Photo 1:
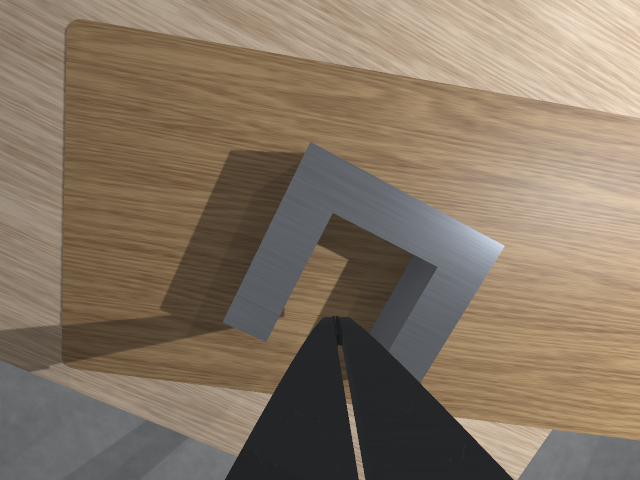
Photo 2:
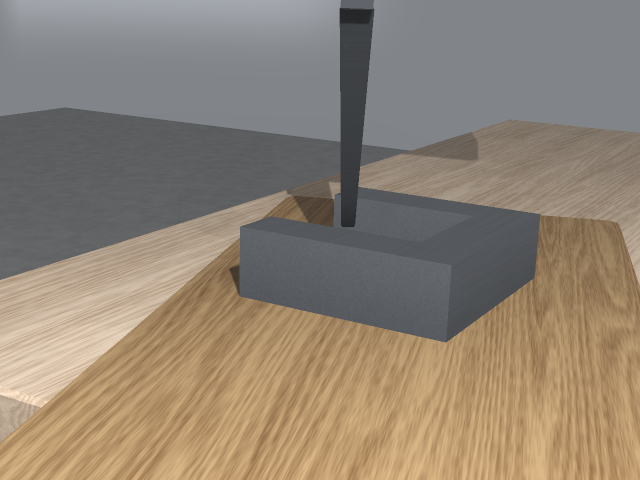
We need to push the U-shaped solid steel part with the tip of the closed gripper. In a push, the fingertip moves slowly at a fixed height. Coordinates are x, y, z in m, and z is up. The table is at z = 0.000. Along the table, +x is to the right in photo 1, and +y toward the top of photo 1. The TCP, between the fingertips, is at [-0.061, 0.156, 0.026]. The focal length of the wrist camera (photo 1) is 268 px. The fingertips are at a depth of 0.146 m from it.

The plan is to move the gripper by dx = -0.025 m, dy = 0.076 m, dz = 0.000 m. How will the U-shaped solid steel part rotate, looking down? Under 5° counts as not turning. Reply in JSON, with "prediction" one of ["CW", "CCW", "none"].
{"prediction": "CW"}

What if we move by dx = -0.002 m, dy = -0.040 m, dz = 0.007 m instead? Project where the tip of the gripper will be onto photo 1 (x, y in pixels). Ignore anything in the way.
[332, 397]

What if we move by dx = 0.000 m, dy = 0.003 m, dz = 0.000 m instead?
[336, 316]

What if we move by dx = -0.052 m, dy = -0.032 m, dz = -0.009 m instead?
[247, 366]

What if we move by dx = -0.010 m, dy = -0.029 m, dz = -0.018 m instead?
[317, 352]
